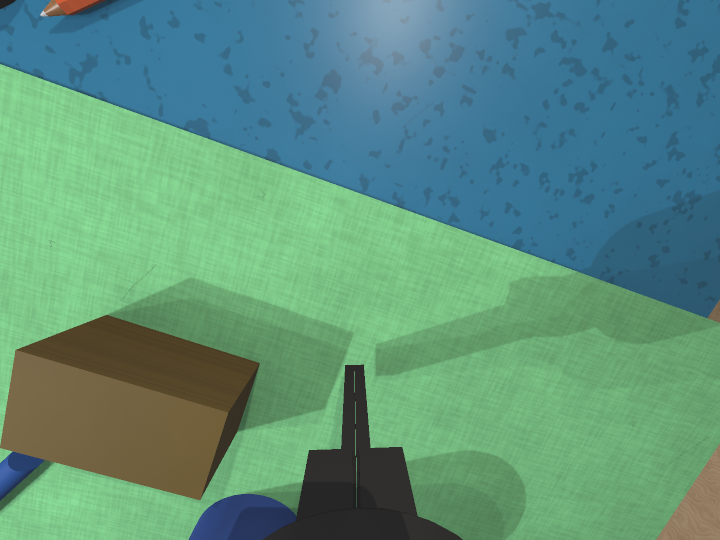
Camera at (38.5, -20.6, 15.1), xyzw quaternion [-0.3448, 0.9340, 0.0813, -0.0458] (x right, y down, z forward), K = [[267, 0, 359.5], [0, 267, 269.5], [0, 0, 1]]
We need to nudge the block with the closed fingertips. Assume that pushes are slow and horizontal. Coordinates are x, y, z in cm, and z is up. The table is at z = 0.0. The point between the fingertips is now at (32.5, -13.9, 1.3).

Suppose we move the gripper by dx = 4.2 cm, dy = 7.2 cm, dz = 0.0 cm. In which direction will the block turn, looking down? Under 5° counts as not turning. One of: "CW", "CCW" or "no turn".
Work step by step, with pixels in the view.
The push goes from (354, 381) to (219, 426).
In the view, it goes mostly left.
The center of mass is at (149, 399). Projected to the push's height, it's at (159, 389).
The push's line passes below the center of mass.
Pushing left, below the center of mass, turns it clockwise.
Answer: CW
